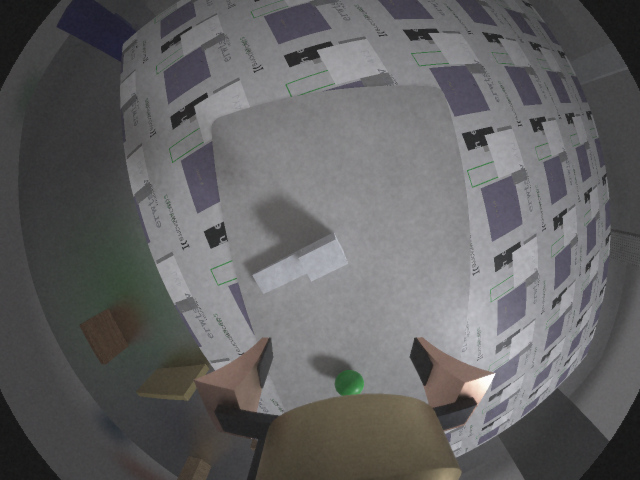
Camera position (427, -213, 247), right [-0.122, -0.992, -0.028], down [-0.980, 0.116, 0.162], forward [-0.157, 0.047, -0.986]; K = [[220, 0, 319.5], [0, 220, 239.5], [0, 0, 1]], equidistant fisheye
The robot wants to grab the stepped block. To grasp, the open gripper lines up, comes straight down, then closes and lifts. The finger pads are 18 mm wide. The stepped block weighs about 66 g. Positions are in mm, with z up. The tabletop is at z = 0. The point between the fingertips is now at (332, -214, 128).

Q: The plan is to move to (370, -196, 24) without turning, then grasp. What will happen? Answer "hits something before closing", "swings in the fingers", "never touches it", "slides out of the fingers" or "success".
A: success

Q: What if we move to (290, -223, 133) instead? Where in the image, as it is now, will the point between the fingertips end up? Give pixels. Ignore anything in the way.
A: (360, 394)

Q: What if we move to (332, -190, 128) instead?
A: (308, 354)

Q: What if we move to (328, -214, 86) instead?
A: (341, 324)

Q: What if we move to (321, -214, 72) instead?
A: (340, 323)
